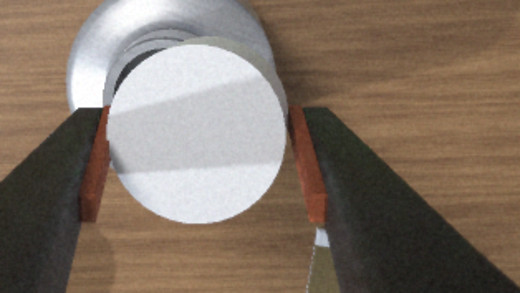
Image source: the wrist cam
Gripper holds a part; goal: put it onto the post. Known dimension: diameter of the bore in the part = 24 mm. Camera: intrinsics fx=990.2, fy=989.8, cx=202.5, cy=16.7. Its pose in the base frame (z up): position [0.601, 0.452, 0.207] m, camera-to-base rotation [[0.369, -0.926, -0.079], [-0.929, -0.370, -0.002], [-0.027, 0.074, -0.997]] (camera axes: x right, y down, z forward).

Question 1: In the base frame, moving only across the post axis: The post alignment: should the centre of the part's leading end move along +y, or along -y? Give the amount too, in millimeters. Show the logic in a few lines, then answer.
Move right ≈ -8.5 mm, along [0.37, -0.93, 0.00]
Move toward the bottom of the picture ≈ -0.9 mm, along [-0.93, -0.37, 0.00]
y: -8.5 × -0.93 + -0.9 × -0.37 = 8.2 mm
Answer: 8.2 mm +y
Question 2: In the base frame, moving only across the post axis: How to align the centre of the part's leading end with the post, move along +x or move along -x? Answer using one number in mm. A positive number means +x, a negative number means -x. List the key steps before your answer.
Move right ≈ -8.5 mm, along [0.37, -0.93, 0.00]
Move toward the bottom of the picture ≈ -0.9 mm, along [-0.93, -0.37, 0.00]
x: -8.5 × 0.37 + -0.9 × -0.93 = -2.3 mm
Answer: -2.3
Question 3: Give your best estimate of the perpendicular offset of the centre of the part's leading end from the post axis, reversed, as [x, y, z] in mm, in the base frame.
[-2.3, 8.2, 0.0]
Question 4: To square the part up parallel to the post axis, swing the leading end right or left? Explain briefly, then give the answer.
Leading end at [210, 113]
20 mm back along its center line: [197, 131]
If it were straight, that would be at [207, 136]
The difference has a component of 10.1 px left
At about 6.66 px/mm, that's 10.1 / 6.66 = 1.5 mm
Its back end leans asin(1.5 / 20) = 4° that way, so its leading end points right
Answer: left
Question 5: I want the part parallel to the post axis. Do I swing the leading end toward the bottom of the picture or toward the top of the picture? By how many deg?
2° up
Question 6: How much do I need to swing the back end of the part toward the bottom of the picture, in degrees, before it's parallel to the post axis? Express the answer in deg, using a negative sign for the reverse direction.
+2
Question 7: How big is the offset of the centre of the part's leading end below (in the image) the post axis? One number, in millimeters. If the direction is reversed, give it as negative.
+0.9
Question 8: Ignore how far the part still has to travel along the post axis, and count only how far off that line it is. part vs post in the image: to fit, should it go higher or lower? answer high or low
high
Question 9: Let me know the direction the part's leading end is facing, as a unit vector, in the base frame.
[-0.01, -0.08, -1.00]
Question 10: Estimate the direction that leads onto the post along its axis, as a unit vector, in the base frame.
[0.00, 0.00, -1.00]
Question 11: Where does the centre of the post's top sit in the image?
[164, 99]
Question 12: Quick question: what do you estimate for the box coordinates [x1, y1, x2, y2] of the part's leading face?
[133, 36, 288, 190]
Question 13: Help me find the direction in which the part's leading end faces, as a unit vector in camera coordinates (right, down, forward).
[0.10, -0.04, 0.99]
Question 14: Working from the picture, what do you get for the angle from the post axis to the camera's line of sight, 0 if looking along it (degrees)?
10
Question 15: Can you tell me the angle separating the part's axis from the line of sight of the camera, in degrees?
9
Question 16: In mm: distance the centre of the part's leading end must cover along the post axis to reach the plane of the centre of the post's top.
Unclear when looking along the axis: about 0 to 19 mm. A side view would help.
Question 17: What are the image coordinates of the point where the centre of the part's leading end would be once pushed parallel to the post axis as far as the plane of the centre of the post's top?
[211, 104]
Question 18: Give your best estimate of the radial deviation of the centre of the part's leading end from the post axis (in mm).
8.5
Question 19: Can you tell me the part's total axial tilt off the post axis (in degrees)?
5
